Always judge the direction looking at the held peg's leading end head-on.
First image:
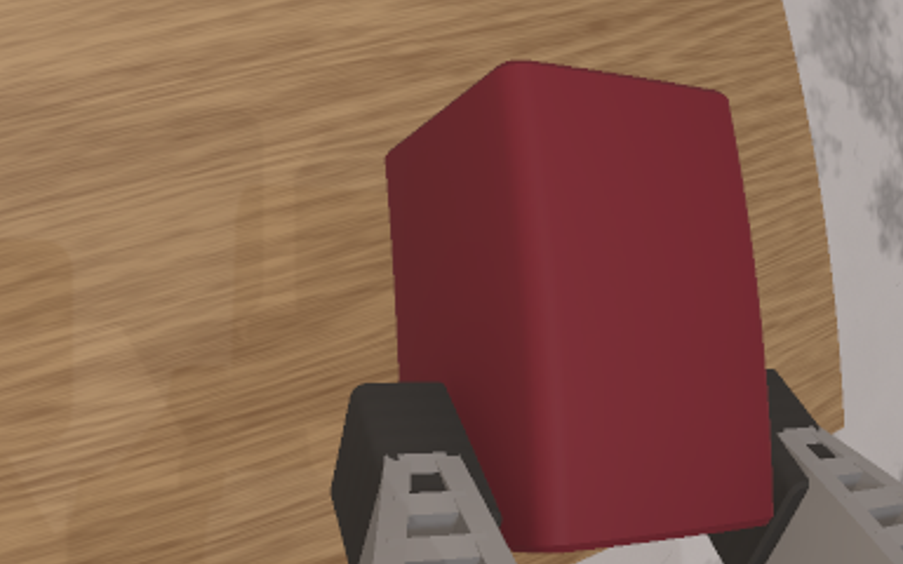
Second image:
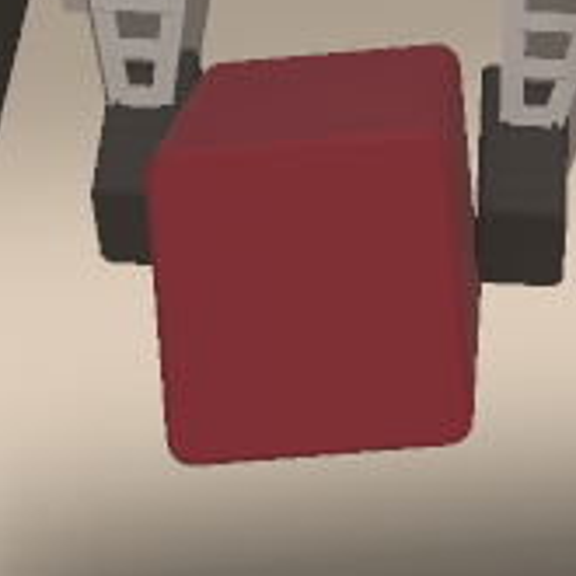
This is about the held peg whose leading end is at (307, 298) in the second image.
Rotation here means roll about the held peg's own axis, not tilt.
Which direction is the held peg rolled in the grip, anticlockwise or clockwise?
Anticlockwise
